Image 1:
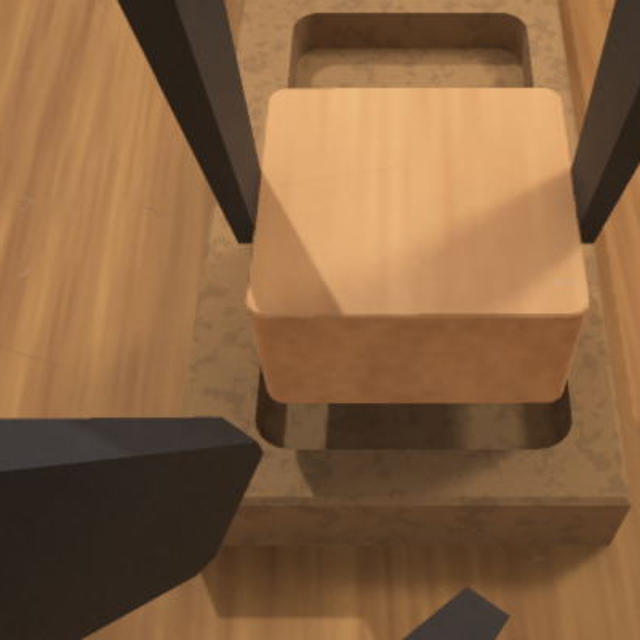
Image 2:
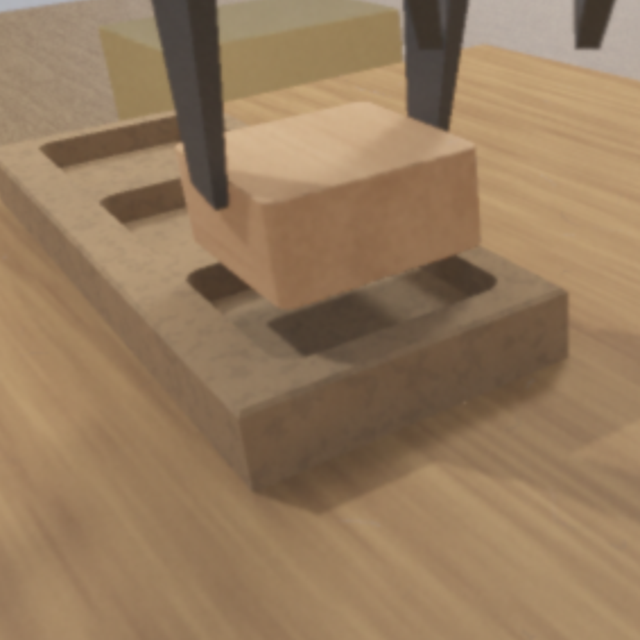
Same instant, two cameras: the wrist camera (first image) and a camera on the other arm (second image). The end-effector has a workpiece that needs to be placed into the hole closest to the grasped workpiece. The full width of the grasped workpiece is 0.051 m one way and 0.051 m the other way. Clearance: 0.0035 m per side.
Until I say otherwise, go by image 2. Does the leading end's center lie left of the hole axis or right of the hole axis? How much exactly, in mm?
0 mm
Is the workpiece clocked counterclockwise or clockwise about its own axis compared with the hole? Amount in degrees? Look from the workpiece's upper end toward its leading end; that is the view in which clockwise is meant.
0°
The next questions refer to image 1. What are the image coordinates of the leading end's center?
x=414, y=288
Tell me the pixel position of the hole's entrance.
x=412, y=321
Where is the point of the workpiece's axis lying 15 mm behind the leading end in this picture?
x=415, y=229
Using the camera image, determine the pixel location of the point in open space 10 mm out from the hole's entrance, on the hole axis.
x=413, y=286
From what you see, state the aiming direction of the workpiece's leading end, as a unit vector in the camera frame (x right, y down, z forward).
[0.00, 0.47, 0.88]
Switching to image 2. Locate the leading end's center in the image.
x=334, y=241
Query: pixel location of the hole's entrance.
x=338, y=278
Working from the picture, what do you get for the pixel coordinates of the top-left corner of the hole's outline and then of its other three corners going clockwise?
x=177, y=274, x=381, y=213, x=508, y=283, x=280, y=366
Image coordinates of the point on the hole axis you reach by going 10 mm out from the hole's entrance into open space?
x=333, y=240
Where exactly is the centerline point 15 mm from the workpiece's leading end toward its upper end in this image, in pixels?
x=326, y=180
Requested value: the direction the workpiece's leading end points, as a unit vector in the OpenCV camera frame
[0.05, 0.88, 0.48]
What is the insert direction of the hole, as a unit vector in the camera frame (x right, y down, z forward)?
[0.04, 0.88, 0.48]
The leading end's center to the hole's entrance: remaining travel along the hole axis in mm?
10 mm
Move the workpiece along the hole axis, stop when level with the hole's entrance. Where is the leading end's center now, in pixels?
x=339, y=278
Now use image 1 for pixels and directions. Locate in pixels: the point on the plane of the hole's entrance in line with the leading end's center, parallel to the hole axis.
x=413, y=322
